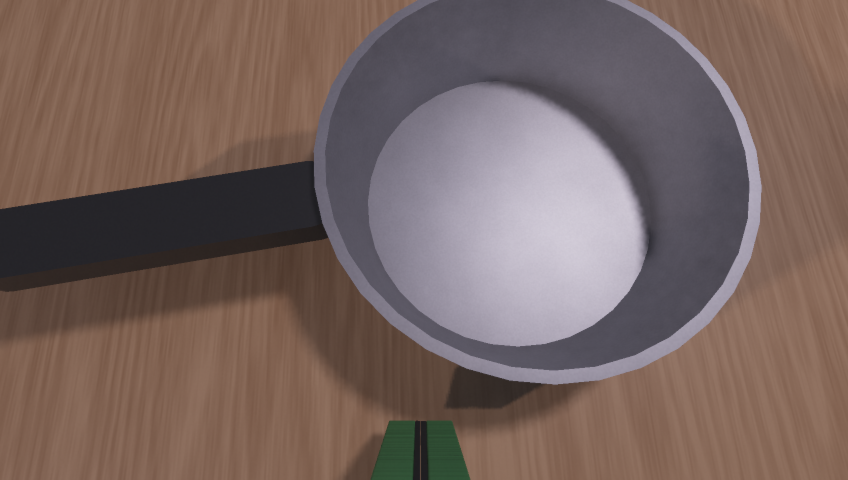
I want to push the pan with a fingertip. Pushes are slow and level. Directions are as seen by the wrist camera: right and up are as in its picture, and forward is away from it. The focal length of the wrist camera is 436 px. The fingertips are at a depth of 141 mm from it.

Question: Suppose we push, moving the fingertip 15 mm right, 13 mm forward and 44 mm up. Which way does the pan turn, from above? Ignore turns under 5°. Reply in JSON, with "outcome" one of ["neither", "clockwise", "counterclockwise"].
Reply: {"outcome": "neither"}
